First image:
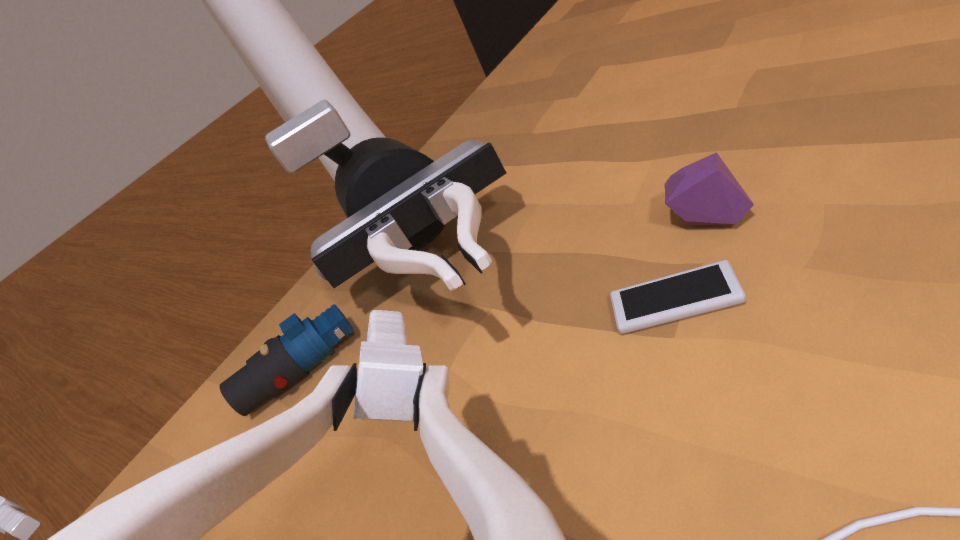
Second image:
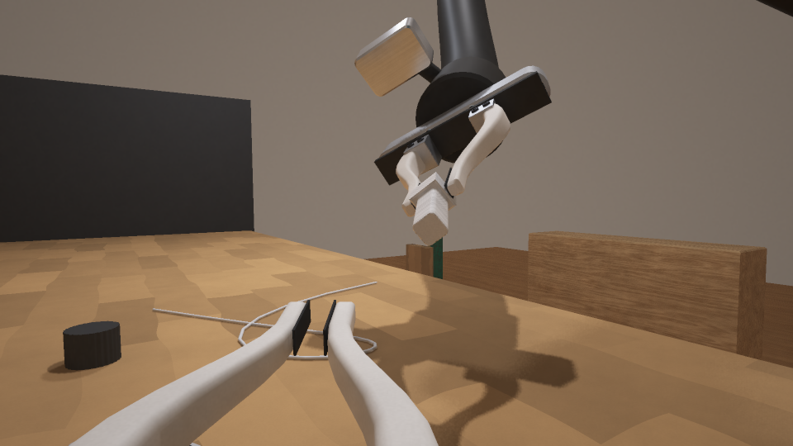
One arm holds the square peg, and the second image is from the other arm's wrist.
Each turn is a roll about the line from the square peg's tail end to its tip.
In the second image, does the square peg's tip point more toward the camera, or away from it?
toward

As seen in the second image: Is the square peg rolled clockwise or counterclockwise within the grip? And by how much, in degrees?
9° counterclockwise
